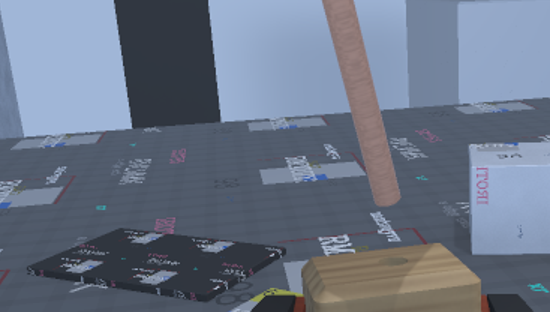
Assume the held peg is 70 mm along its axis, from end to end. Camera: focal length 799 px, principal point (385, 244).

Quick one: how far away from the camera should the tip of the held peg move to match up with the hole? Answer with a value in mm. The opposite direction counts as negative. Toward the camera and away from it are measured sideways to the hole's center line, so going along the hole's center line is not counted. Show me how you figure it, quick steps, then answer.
Tip at (387, 199), hole at (393, 261)
Gap along the axis ≈ 11.8 mm
Pushed straight in, it lands at (390, 258)
Its miss has a component of 3.1 px away from the camera
Scale that way ≈ 1.53 px/mm
Offset = 3.1 / 1.53 = 2.0 mm
So: -2.0
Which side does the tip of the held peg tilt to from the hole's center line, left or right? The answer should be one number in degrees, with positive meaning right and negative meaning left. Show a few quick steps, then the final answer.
Tip at (387, 199)
30 mm back along its center line: (350, 51)
If it were straight, that would be at (378, 36)
The difference has a component of 28.1 px left
At about 5.7 px/mm, that's 28.1 / 5.7 = 4.9 mm
Its tail end leans asin(4.9 / 30) = 9° that way, so its tip points right
So: 9
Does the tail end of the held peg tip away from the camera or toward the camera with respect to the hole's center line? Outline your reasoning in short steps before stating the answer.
If it were straight, the held peg would be seen about 77° from end-on
It's seen about 60° from end-on
Its tail end leans 77 - 60 = 17° toward the camera, so its tip points away from the camera
So: toward
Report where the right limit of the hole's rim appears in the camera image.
(408, 260)
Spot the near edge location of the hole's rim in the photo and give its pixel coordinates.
(393, 265)
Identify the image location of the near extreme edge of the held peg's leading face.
(388, 205)
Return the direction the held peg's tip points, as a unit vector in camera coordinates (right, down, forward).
[0.21, 0.81, 0.55]
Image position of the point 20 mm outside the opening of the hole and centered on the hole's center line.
(387, 158)
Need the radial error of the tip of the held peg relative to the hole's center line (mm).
2.1 mm
